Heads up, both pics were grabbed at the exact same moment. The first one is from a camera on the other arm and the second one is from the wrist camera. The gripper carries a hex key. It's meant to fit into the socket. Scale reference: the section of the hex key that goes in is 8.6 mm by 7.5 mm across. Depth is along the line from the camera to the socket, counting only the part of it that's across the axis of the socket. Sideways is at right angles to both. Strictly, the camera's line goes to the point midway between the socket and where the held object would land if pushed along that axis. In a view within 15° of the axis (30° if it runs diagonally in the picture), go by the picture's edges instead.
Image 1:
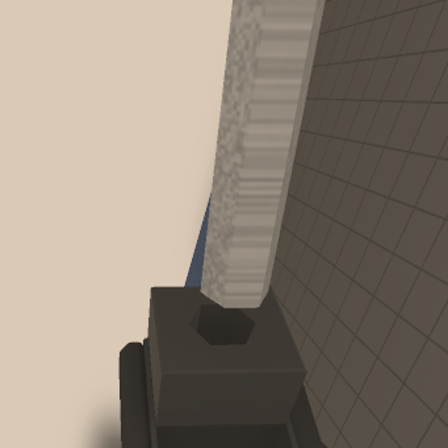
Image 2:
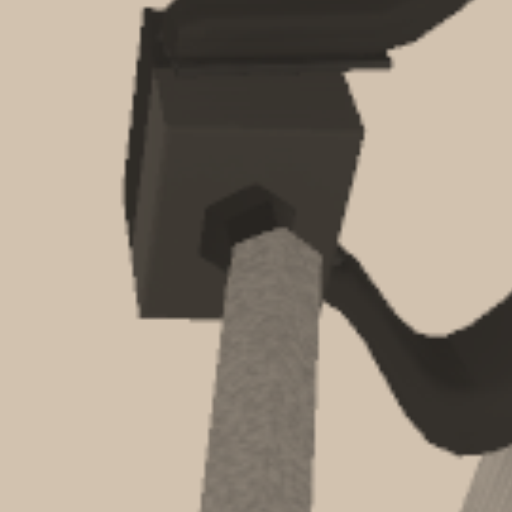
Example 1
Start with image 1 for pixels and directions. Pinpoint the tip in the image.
[233, 295]
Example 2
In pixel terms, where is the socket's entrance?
[222, 323]
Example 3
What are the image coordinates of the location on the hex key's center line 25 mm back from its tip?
[267, 76]
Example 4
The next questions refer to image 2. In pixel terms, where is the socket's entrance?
[246, 232]
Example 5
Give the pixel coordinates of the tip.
[273, 269]
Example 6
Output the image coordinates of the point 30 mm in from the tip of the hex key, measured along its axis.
[256, 485]
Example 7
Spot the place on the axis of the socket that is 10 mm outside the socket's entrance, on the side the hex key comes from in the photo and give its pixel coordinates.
[261, 294]
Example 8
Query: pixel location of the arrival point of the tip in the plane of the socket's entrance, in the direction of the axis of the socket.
[263, 230]
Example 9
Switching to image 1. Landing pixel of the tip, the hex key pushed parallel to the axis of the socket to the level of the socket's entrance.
[225, 331]
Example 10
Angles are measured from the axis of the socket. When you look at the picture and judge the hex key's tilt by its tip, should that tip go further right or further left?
The tip should go further left.
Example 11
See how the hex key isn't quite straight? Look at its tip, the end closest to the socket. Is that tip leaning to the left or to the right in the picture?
Right
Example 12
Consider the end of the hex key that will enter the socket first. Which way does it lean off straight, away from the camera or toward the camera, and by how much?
Toward the camera, 10°
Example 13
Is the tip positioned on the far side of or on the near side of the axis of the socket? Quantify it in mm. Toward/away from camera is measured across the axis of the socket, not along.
near side, 1.4 mm
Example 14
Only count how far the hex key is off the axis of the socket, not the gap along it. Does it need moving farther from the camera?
Yes.
